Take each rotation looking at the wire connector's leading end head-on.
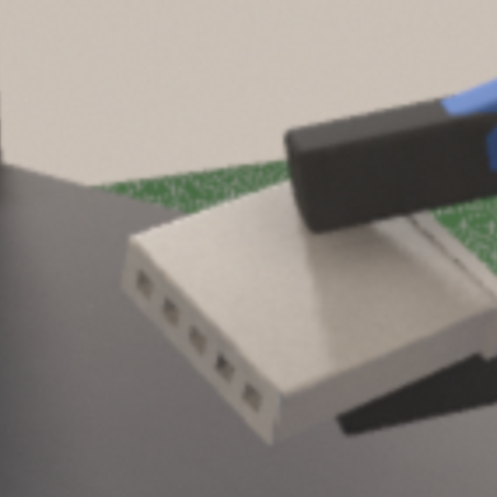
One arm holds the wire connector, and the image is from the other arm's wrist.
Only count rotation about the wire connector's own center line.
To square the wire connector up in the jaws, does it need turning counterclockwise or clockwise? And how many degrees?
29° counterclockwise
